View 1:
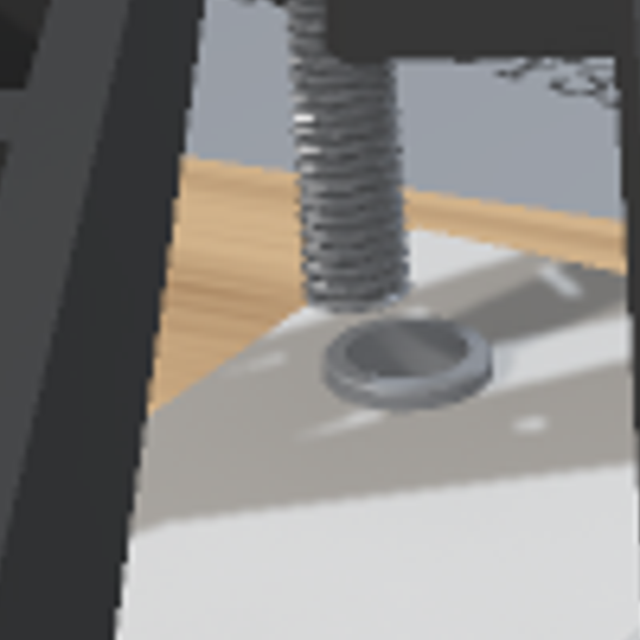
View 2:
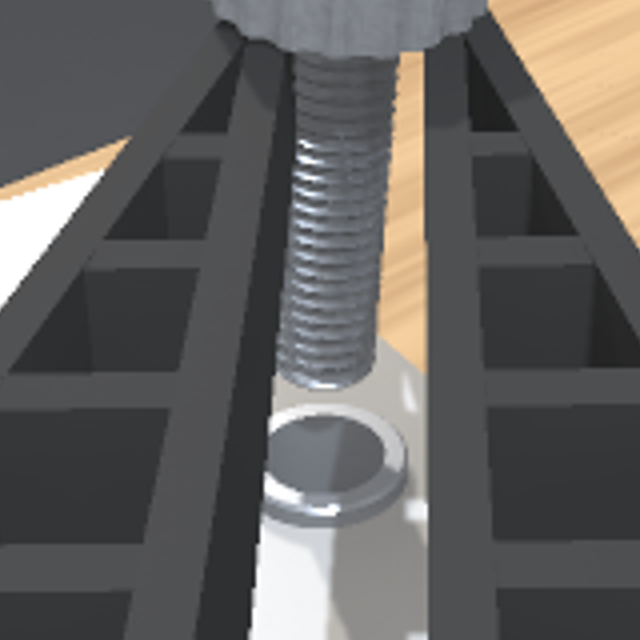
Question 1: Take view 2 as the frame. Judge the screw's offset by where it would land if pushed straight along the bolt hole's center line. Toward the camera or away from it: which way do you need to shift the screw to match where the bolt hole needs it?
Toward
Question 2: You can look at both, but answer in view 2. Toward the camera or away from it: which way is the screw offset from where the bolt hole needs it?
Away
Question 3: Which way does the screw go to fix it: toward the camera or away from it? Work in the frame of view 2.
Toward the camera, 5.0 mm.
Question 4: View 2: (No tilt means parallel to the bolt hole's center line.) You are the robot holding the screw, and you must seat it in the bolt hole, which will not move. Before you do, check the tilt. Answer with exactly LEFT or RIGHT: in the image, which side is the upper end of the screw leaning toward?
RIGHT
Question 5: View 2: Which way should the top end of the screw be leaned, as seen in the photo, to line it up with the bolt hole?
Left
